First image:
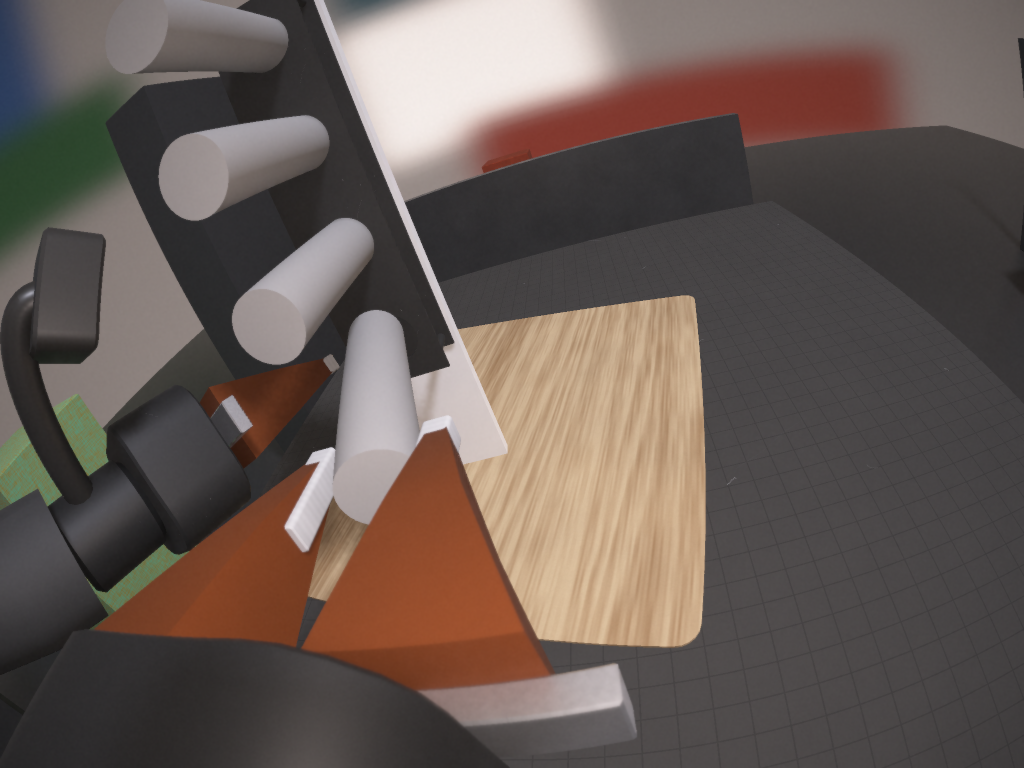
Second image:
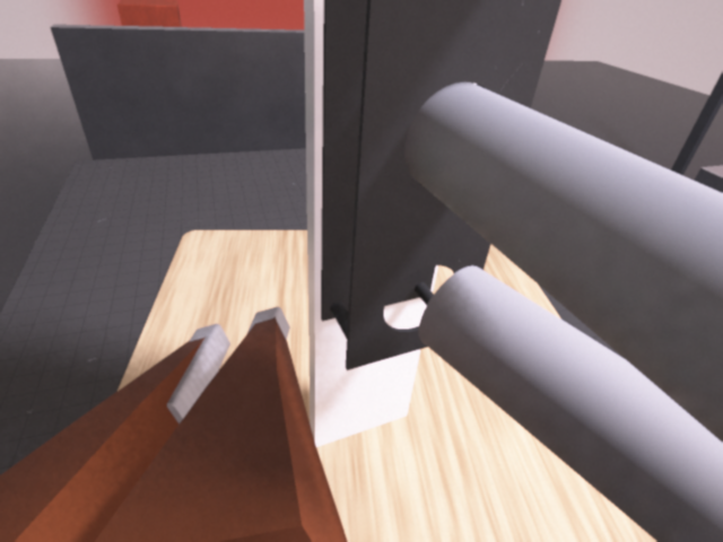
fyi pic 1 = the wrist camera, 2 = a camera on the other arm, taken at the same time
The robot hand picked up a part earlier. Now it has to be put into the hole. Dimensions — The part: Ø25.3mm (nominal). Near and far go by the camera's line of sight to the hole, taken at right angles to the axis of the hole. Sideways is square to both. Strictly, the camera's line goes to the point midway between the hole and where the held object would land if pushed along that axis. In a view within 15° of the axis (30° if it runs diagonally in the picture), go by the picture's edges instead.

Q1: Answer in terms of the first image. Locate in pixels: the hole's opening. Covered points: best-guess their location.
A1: [391, 339]
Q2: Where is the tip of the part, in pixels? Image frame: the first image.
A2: [376, 336]
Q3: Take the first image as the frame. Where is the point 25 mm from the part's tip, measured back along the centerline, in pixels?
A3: [376, 359]
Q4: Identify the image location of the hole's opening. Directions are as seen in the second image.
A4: [421, 300]
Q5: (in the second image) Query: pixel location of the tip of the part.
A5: [452, 306]
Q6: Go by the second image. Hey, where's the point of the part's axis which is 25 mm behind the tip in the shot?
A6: [531, 364]
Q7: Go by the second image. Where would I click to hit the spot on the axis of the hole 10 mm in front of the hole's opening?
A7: [438, 321]
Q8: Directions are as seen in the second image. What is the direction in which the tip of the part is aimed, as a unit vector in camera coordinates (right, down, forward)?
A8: [-0.62, -0.50, 0.61]
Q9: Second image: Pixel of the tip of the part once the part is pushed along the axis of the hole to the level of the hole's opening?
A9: [426, 276]
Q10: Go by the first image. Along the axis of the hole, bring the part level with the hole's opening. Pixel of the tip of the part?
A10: [382, 323]
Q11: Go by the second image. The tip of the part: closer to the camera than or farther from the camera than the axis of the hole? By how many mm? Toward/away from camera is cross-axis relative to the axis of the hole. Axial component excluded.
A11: 8 mm closer
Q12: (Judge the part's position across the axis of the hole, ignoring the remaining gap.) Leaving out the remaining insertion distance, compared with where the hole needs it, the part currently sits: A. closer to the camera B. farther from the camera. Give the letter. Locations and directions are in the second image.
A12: A
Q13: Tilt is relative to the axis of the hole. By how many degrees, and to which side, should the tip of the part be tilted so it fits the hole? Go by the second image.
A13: 12.0° to the right
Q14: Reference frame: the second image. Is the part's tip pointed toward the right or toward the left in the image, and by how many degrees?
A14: Toward the left, 12.0°
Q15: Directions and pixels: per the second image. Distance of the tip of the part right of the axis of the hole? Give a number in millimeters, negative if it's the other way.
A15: +6
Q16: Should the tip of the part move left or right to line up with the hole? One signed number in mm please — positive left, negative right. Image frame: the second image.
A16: +6
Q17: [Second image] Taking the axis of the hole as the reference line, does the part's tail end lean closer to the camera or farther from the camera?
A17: Farther
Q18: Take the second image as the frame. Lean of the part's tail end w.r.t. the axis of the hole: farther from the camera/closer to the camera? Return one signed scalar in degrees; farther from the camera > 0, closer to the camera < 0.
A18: +9.1
